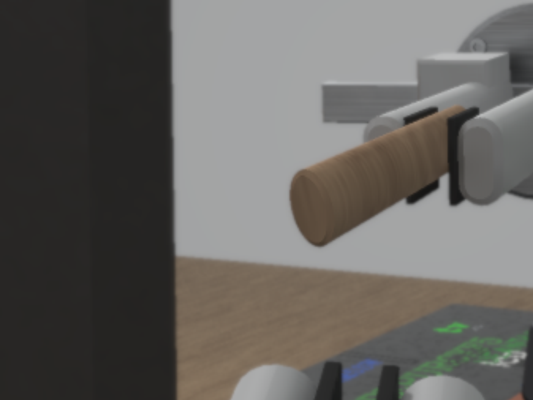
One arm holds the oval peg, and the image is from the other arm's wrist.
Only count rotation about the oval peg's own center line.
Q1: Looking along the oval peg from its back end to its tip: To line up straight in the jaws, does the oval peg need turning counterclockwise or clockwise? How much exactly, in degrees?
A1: Counterclockwise, 13 deg

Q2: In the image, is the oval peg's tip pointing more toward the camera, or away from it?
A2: Toward

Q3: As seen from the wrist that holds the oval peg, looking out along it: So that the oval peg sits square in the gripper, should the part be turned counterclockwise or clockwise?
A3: Counterclockwise
